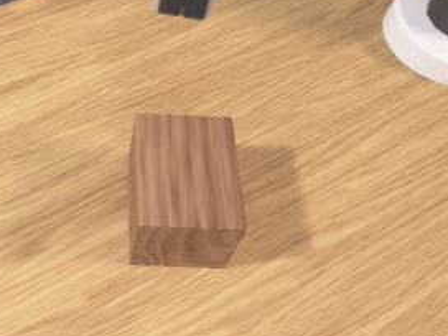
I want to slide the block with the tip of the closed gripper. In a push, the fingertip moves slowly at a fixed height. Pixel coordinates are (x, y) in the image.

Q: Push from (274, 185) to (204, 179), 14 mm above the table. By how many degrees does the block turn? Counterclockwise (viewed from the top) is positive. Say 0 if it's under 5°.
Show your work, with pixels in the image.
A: In the image, it goes mostly left.
The center of mass is at (180, 191). Projected to the push's height, it's at (177, 200).
The push's line passes above the center of mass.
Pushing left, above the center of mass, turns it counterclockwise.
Answer: 31
